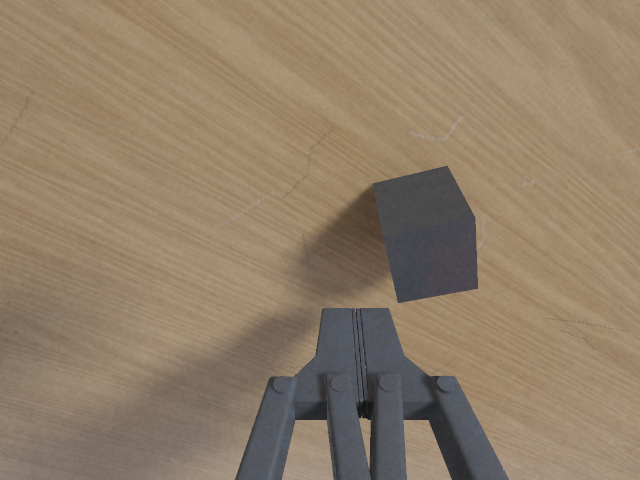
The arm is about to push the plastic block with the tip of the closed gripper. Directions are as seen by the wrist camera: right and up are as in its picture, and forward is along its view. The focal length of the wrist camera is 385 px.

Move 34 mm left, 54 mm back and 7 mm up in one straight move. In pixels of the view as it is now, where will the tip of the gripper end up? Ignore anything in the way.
(199, 341)

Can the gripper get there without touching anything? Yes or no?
Yes

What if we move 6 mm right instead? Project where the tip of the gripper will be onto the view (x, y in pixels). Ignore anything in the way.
(374, 317)

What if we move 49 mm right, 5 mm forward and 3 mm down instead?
(497, 323)

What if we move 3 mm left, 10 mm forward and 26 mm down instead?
(344, 386)

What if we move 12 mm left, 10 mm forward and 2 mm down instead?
(317, 317)
